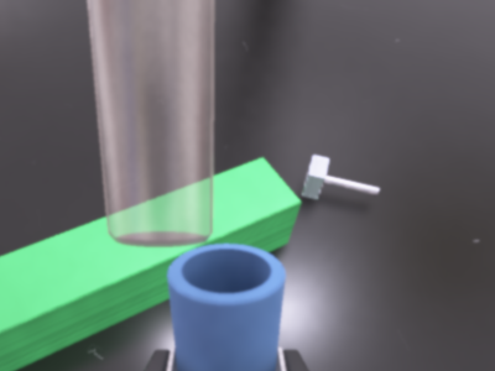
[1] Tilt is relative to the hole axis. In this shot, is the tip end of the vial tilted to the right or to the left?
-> It's tilted to the left.
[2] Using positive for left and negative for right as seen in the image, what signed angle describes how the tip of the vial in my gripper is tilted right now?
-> 2°
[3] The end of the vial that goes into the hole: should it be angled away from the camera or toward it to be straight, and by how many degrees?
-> Away from the camera, 15°
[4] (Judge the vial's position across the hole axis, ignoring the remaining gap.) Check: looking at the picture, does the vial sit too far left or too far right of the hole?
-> Too far left
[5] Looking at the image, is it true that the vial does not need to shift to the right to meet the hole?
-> No
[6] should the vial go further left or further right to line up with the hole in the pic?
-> further right
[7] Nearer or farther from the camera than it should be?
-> nearer
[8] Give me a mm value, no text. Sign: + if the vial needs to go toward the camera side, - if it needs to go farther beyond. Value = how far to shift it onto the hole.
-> -5.2
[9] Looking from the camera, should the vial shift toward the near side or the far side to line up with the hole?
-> Far side
